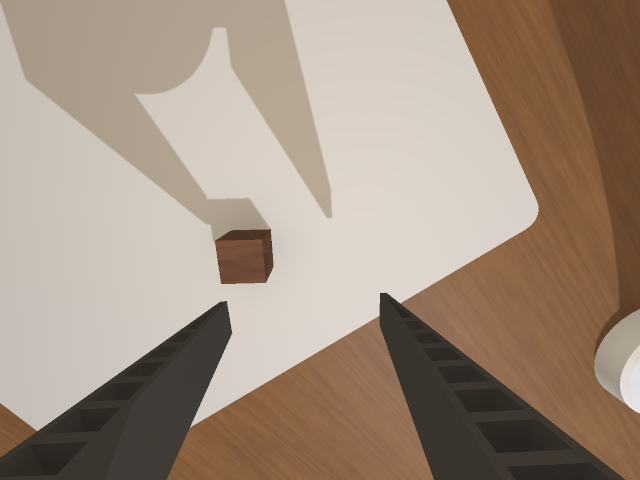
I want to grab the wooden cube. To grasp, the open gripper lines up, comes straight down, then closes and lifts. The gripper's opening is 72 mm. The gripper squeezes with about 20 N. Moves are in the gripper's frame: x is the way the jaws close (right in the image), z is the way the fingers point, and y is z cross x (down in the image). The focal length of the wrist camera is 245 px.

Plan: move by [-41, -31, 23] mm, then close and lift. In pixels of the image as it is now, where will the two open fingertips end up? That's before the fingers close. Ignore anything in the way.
[160, 247] and [294, 240]

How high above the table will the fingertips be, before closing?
34 mm

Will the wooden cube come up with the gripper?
No

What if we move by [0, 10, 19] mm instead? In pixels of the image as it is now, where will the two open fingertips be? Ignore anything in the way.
[244, 313] and [371, 306]
